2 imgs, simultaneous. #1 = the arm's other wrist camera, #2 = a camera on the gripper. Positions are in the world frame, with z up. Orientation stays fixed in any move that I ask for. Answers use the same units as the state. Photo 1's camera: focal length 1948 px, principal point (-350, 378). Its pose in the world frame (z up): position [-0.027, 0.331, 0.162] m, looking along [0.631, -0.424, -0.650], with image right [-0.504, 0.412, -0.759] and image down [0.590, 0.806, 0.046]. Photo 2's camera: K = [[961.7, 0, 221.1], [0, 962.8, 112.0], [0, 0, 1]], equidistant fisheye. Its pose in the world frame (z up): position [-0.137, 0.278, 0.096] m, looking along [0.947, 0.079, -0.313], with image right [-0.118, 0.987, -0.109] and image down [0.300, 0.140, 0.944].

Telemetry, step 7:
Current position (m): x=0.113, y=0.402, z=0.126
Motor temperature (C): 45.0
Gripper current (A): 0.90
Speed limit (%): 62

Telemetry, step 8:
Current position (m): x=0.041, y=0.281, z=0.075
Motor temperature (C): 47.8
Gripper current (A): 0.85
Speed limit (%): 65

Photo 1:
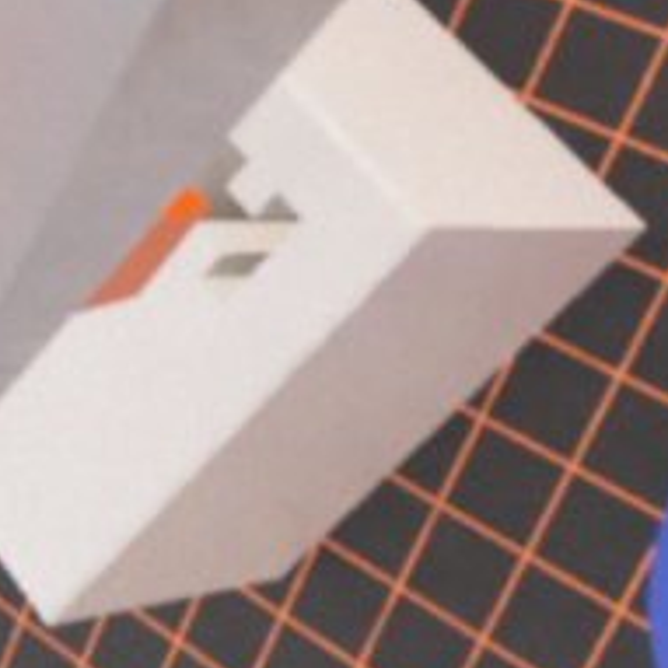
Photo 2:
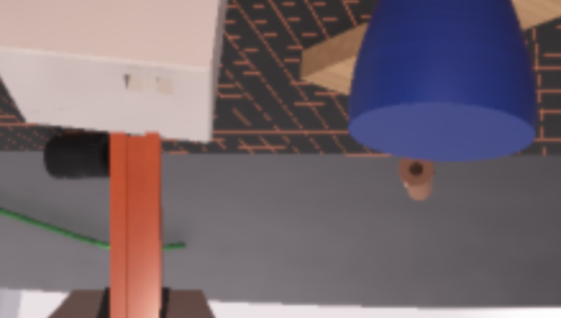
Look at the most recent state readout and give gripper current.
0.85 A

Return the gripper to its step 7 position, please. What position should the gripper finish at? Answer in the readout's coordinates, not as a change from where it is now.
x=0.113, y=0.402, z=0.126
